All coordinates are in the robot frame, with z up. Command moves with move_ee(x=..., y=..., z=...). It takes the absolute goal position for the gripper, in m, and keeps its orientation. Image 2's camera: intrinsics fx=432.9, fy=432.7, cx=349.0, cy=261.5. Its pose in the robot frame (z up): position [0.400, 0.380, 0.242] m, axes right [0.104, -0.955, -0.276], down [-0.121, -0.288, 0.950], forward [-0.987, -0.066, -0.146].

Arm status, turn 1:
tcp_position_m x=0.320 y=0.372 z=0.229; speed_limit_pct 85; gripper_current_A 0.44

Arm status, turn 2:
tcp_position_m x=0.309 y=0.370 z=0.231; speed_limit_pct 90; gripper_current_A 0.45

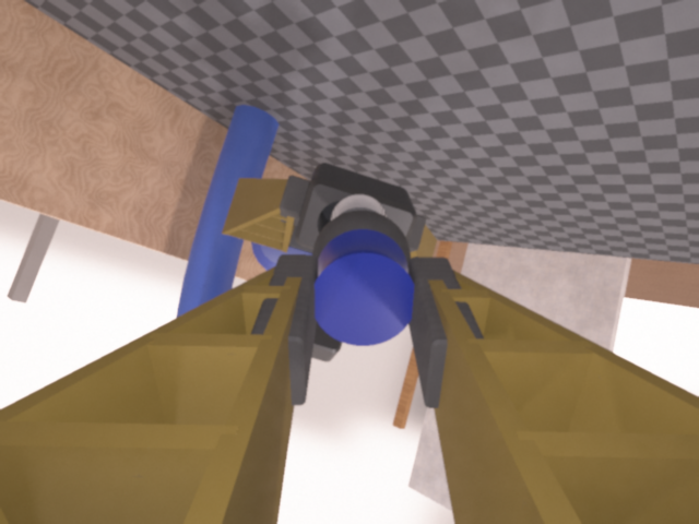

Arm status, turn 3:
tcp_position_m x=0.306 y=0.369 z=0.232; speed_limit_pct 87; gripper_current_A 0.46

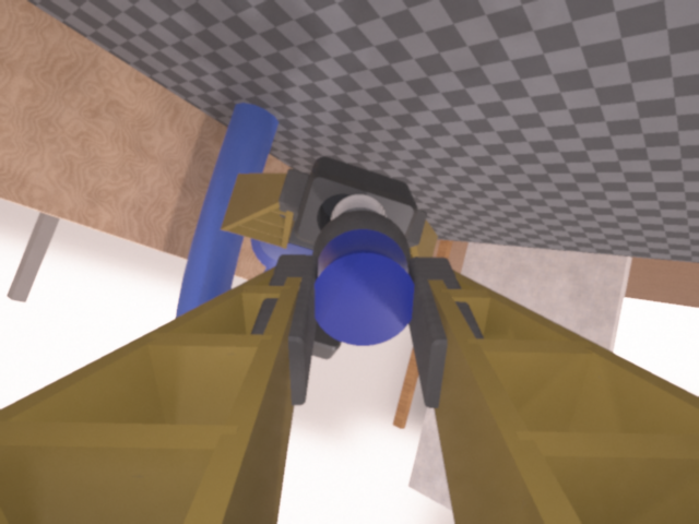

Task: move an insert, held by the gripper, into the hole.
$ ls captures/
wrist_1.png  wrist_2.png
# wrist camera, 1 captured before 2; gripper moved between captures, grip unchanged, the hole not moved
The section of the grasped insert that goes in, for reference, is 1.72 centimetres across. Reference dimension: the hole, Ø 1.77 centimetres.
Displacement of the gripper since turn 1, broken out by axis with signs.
x=-0.014 y=-0.003 z=0.003
